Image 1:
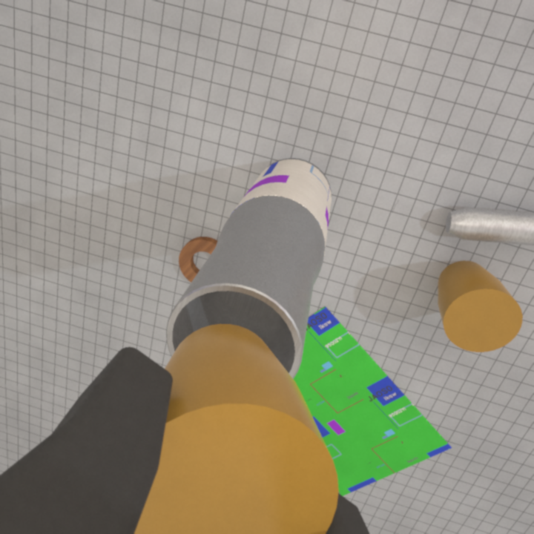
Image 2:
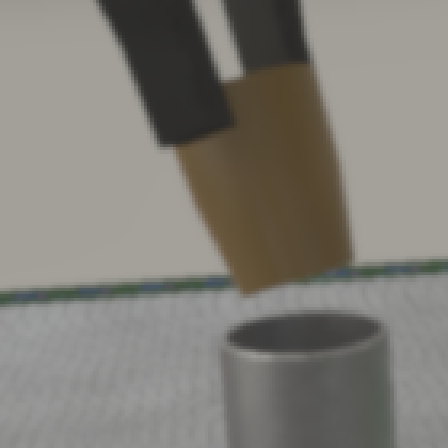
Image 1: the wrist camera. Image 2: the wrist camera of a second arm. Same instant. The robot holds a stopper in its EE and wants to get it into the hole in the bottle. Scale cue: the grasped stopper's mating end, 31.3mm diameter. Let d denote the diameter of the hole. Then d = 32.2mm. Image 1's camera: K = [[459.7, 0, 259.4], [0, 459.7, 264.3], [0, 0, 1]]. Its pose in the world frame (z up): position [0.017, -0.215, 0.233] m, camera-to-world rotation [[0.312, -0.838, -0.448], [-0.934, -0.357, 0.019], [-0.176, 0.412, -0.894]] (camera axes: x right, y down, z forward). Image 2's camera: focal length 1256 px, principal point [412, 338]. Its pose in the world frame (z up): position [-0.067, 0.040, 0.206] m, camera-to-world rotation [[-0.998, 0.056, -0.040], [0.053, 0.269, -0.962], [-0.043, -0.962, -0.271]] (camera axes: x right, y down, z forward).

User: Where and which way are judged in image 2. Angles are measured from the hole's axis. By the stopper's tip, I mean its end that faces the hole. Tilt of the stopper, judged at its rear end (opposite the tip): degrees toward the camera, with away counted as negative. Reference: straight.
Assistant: -13°
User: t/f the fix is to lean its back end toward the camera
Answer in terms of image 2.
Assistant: true
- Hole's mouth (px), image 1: [232, 346]
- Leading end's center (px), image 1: [222, 372]
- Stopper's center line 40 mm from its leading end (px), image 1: [230, 499]
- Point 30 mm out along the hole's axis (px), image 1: [197, 433]
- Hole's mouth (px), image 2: [304, 331]
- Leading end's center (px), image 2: [299, 280]
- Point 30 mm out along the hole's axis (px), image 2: [294, 188]
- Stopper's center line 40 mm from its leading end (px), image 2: [238, 93]
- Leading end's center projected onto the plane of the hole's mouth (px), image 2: [303, 331]
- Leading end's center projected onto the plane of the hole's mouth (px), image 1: [232, 346]
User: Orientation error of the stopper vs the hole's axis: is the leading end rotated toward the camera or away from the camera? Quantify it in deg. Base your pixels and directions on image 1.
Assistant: Away, 15°
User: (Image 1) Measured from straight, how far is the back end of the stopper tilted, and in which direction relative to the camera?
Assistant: 15°, toward the camera
